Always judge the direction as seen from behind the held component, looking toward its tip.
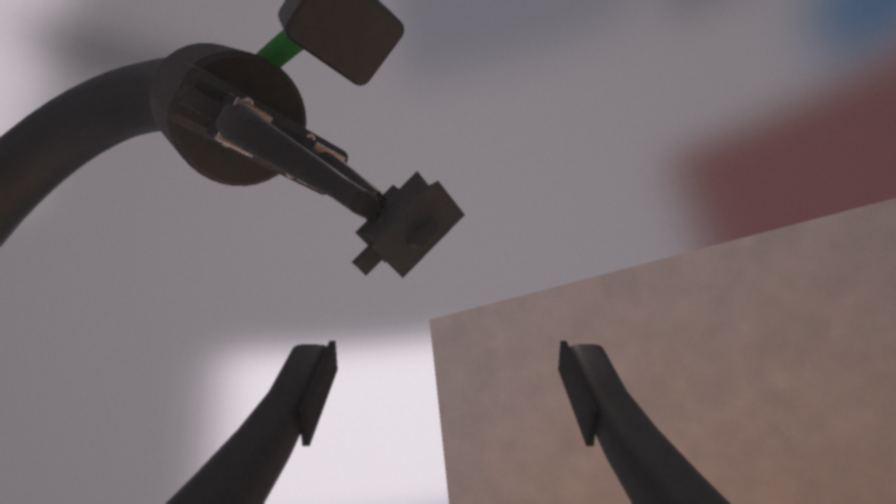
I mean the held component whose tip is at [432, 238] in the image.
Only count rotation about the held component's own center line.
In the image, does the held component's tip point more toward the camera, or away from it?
Toward
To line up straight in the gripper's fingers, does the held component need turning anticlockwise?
No
